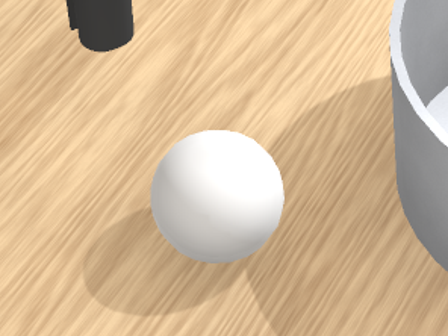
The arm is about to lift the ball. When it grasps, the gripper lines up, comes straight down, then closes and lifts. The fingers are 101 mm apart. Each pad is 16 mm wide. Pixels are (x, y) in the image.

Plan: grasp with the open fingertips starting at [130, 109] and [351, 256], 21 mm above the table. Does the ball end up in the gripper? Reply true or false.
true
